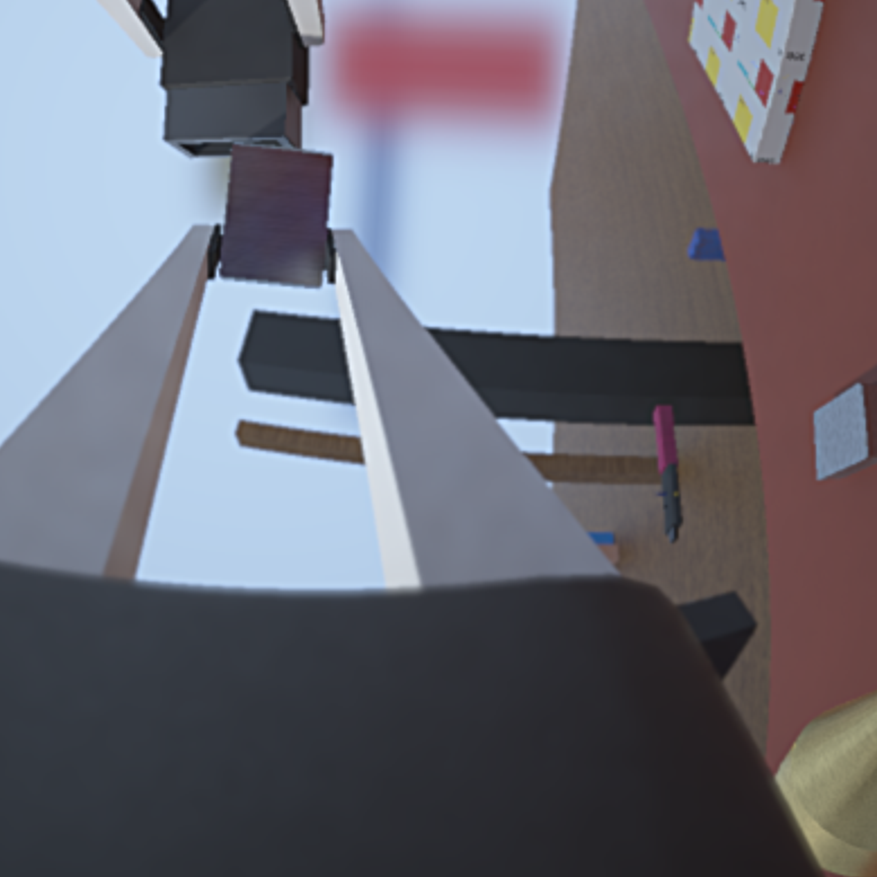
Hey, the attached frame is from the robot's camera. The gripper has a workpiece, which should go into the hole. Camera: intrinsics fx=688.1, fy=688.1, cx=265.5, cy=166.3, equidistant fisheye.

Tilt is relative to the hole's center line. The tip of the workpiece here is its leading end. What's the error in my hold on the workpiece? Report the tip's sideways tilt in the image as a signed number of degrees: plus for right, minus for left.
4°
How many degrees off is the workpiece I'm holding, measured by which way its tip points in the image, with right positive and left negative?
4°
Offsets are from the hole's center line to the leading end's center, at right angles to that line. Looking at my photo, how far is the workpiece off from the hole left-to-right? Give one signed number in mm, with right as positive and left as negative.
+12.0 mm
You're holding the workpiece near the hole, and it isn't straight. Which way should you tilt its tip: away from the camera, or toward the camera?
away
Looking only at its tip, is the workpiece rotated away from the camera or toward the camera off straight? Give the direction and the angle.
Toward the camera, 4°
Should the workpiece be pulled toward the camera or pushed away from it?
pushed
